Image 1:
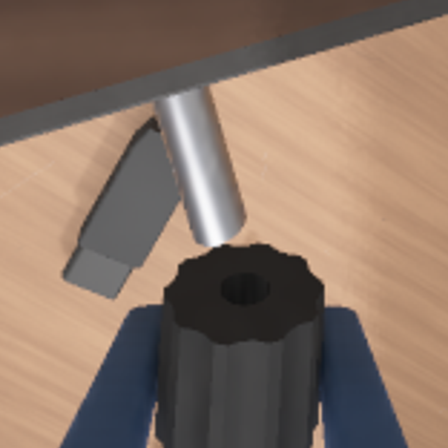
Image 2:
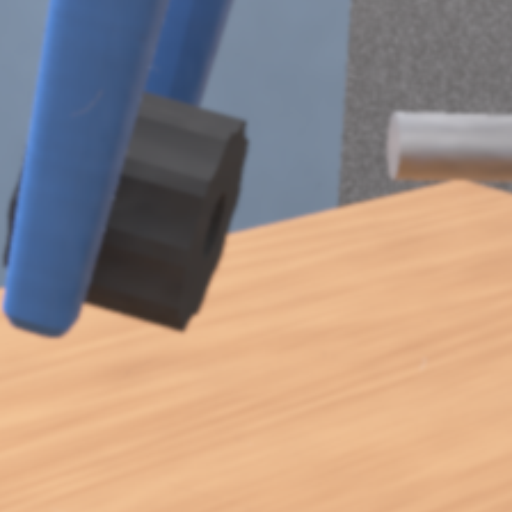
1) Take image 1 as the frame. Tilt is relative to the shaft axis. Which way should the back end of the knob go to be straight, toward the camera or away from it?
Away from the camera, by 7°.
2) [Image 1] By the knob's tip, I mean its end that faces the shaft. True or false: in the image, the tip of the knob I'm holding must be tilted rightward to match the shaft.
False
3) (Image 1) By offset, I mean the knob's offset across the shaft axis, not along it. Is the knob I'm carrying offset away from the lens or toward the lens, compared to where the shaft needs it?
It's offset away from the lens.
